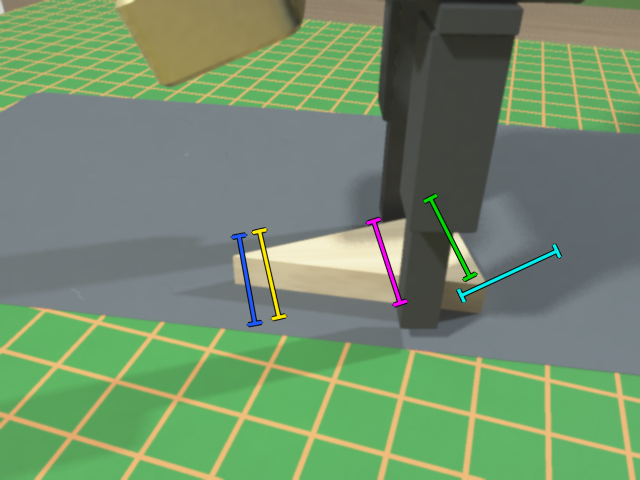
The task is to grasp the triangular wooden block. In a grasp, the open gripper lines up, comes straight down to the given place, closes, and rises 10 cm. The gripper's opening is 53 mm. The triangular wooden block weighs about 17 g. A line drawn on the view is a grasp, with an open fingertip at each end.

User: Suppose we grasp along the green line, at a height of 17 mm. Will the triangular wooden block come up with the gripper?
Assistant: No.

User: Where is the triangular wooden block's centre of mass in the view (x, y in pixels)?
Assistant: (387, 261)
